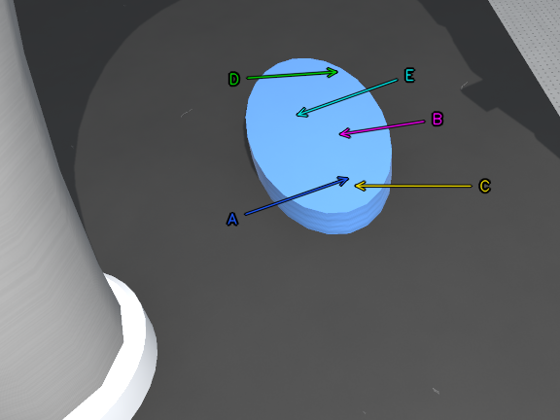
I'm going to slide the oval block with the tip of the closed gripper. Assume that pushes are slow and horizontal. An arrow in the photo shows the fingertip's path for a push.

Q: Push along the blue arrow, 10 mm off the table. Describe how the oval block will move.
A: It slides, and turns counterclockwise by about 25° (seen from above).
